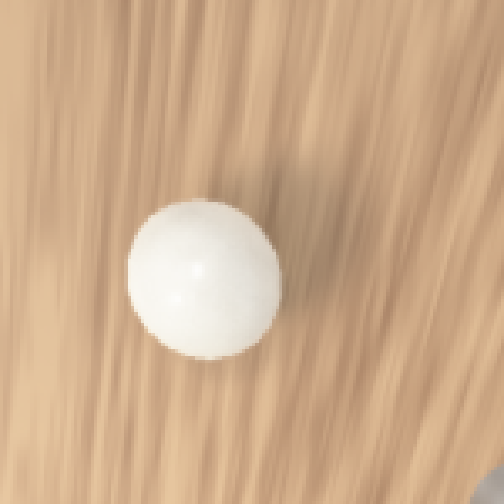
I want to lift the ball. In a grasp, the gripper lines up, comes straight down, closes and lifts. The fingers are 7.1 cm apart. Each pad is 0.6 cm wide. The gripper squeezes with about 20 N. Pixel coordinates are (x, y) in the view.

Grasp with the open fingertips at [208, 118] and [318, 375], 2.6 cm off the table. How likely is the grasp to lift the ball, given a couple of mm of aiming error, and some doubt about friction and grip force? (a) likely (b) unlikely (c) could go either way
b
